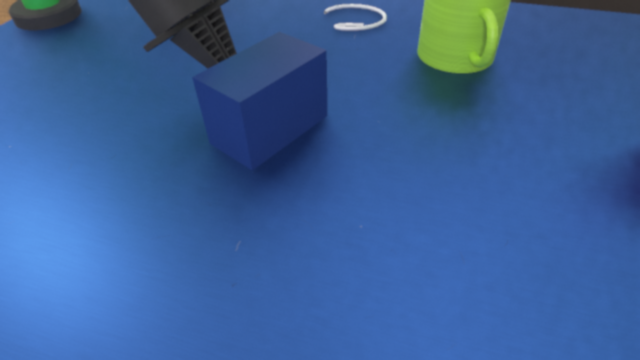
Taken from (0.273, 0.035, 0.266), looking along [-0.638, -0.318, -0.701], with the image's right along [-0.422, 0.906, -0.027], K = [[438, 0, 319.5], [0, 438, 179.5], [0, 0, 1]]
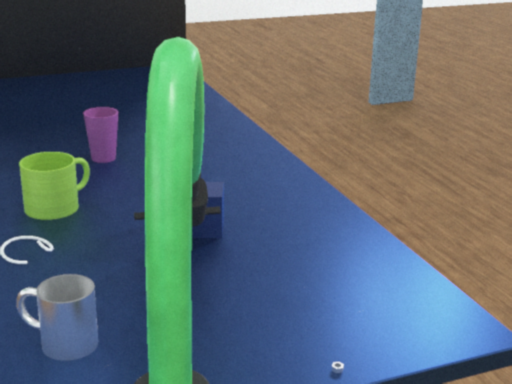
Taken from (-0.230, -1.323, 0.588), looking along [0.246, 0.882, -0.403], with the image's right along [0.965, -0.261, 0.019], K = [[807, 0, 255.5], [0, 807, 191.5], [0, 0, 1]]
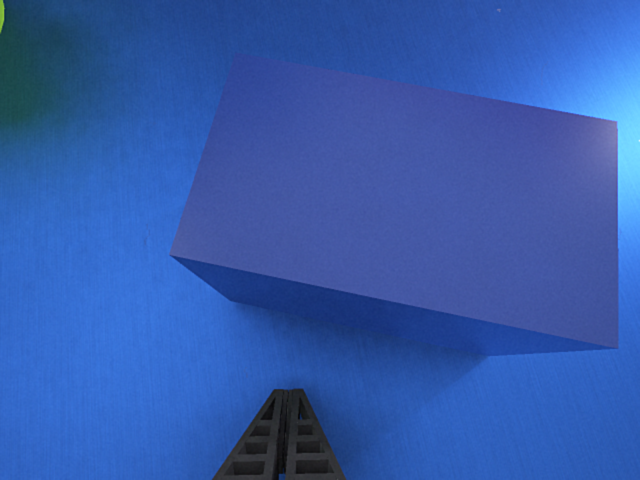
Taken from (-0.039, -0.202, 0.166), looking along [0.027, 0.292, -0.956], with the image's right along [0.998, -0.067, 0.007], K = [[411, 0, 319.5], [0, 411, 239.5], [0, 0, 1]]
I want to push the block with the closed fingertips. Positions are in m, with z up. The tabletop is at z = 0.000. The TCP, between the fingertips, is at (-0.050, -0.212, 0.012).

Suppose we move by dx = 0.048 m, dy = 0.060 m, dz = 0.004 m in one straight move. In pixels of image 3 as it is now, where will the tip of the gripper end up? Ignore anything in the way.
(403, 222)

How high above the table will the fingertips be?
0.016 m

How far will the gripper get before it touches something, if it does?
About 0.028 m
